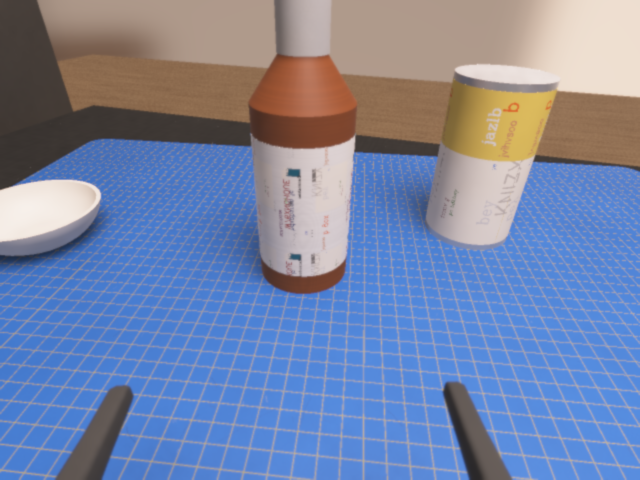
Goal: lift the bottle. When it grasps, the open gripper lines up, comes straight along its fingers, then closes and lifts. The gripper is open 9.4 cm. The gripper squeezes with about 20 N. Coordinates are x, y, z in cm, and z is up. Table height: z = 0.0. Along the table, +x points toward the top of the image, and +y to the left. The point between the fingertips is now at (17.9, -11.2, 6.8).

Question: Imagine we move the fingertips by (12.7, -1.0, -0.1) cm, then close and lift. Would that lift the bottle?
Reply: No.

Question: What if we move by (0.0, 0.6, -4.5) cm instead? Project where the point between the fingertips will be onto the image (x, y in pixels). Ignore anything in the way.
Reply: (277, 465)

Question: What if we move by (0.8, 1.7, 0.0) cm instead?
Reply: (237, 366)
